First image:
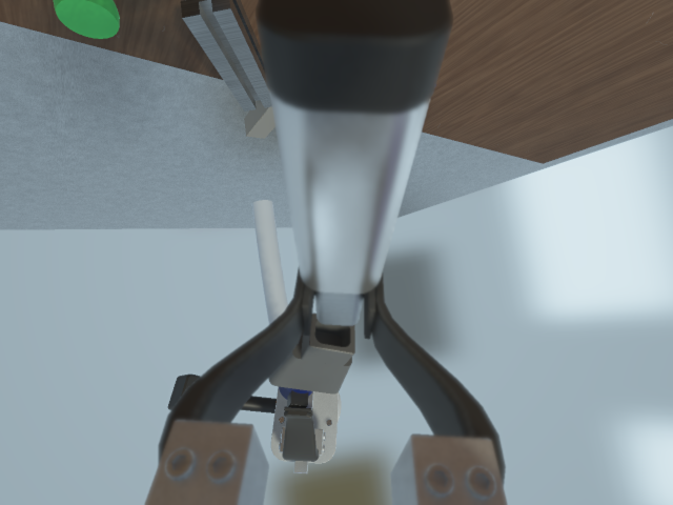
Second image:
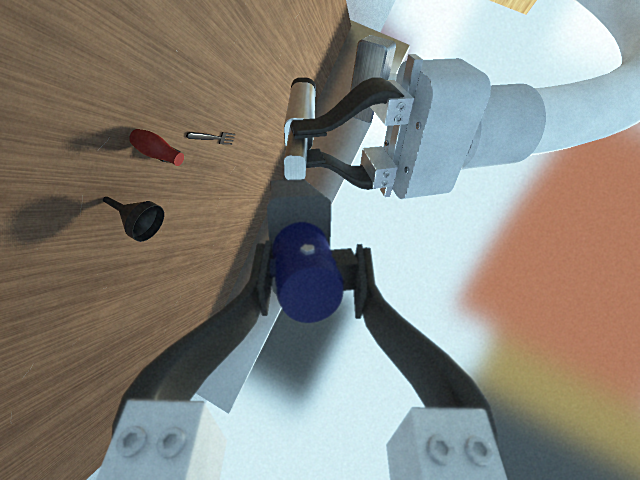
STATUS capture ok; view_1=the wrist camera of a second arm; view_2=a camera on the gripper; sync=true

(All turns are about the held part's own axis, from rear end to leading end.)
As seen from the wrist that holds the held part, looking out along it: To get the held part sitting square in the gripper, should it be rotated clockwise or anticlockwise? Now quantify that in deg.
Clockwise, 2°

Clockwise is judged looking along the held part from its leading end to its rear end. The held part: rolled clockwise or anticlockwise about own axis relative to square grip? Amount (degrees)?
Clockwise, 2°

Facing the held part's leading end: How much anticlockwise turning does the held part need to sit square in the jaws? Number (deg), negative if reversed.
+2
